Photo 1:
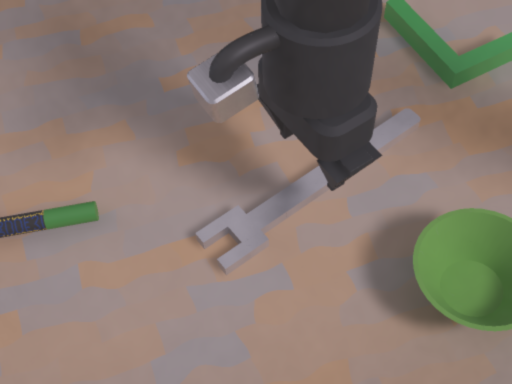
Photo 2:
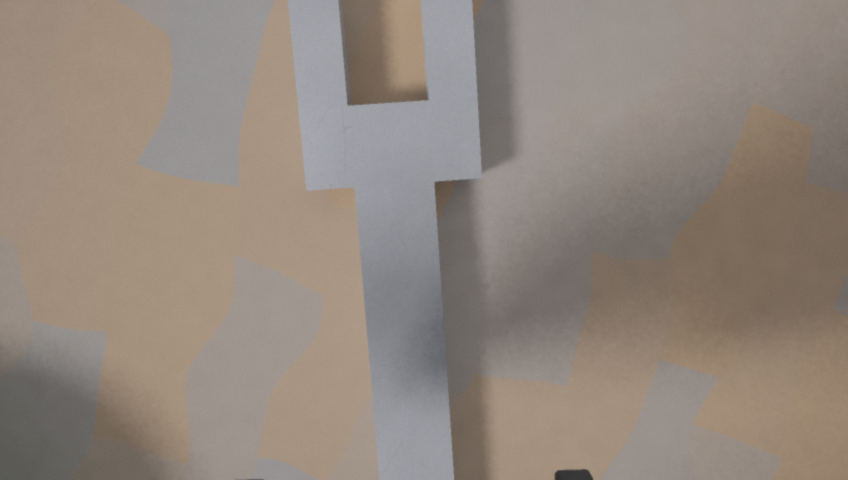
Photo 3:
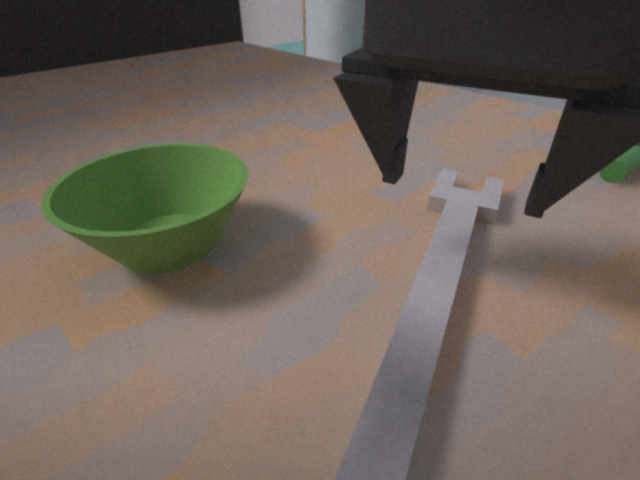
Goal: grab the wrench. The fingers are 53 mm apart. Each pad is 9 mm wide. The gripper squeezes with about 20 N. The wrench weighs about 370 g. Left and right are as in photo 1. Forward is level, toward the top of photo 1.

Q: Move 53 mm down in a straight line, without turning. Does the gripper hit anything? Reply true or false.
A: true
